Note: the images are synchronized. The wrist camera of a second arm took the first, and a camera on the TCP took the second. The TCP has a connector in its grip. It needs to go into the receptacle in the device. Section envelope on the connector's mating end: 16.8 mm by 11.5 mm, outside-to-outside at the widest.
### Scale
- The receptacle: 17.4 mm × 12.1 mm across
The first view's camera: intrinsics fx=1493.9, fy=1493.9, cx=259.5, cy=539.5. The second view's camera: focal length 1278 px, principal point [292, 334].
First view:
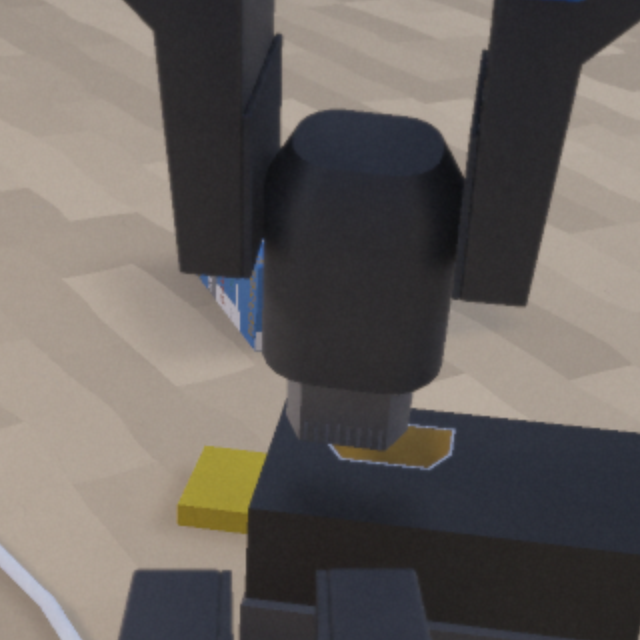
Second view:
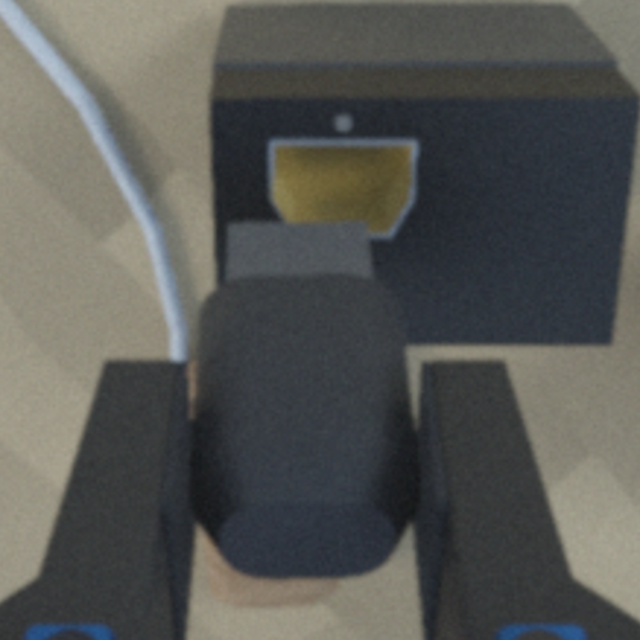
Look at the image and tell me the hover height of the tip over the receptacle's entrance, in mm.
7
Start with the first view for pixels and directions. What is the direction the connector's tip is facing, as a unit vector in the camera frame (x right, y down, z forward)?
[-0.01, 0.66, 0.75]
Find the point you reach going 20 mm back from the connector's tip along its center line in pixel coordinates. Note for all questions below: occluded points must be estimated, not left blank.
[356, 305]
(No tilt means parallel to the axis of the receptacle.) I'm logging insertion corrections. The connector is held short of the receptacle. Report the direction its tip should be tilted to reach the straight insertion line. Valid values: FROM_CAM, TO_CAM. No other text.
TO_CAM
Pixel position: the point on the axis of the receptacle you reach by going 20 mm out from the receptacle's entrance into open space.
[401, 314]
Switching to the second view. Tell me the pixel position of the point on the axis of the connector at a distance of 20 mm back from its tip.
[301, 370]
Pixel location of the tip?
[297, 257]
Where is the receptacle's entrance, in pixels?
[342, 190]
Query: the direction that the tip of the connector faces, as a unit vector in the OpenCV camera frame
[-0.02, -0.68, 0.73]
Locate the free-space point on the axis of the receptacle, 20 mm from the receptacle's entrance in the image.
[347, 250]
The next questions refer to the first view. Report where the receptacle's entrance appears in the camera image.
[388, 443]
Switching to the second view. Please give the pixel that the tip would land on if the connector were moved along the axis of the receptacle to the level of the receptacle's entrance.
[297, 237]
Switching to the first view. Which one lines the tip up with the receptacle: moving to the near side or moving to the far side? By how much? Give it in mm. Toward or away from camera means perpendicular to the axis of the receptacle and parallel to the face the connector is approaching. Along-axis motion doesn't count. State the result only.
6 mm to the far side
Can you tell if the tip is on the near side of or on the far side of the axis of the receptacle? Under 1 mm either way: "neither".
near side
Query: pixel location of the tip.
[347, 418]
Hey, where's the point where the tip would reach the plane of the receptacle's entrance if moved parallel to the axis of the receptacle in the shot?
[344, 460]
